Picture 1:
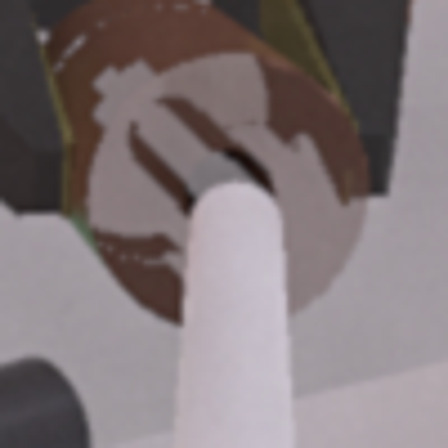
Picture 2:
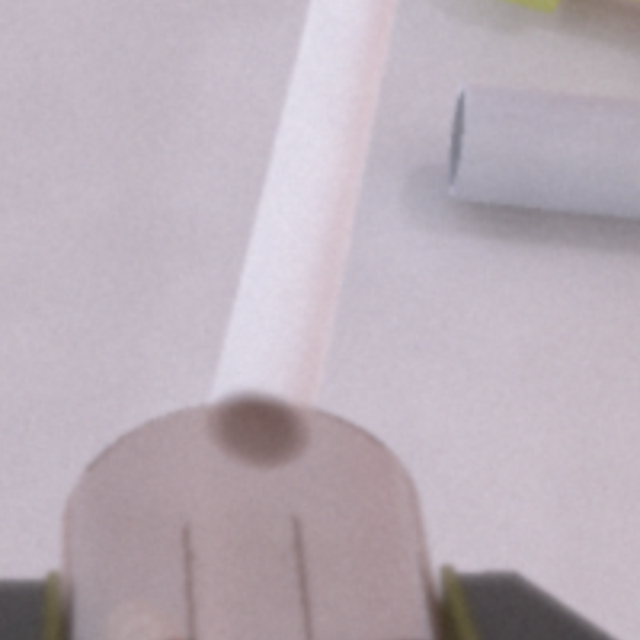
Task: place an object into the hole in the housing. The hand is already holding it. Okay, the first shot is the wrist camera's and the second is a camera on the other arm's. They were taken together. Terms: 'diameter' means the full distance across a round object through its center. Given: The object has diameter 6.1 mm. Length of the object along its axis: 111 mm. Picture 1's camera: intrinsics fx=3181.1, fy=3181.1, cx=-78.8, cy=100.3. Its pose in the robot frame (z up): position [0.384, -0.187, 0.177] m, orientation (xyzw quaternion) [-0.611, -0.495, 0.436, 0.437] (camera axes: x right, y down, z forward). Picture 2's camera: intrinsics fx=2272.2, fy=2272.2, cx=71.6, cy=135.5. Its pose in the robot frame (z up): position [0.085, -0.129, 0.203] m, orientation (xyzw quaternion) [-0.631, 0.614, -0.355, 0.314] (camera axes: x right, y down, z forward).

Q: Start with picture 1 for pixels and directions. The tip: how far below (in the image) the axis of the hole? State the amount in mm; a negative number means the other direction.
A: 0
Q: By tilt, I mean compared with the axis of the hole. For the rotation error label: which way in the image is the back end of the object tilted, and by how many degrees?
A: Left, 12.9°
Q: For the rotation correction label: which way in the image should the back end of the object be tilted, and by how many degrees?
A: Right, 12.9°
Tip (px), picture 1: [236, 227]
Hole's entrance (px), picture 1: [230, 196]
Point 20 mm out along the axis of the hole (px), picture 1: [300, 263]
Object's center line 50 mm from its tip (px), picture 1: [233, 442]
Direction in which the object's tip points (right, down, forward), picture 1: [0.10, -0.18, 0.98]
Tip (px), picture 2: [257, 429]
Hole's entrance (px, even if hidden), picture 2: [241, 528]
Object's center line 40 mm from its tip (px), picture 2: [343, 47]
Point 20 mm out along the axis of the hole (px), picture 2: [220, 294]
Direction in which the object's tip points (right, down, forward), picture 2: [-0.22, 0.58, -0.78]
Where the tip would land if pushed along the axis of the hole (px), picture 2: [267, 531]
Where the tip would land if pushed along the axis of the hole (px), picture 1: [210, 201]
